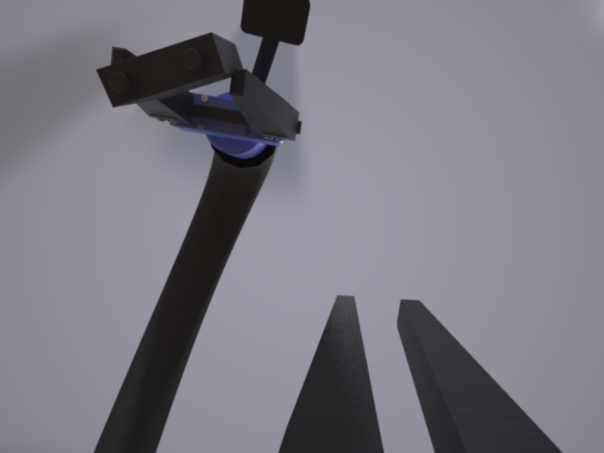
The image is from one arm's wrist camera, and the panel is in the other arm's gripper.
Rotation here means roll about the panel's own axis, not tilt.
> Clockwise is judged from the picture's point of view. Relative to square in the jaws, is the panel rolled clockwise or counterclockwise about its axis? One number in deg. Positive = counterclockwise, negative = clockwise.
24.9

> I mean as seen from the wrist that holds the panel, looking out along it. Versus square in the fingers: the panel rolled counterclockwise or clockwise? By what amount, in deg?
clockwise, 24.9°

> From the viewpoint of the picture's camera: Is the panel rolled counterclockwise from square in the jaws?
yes
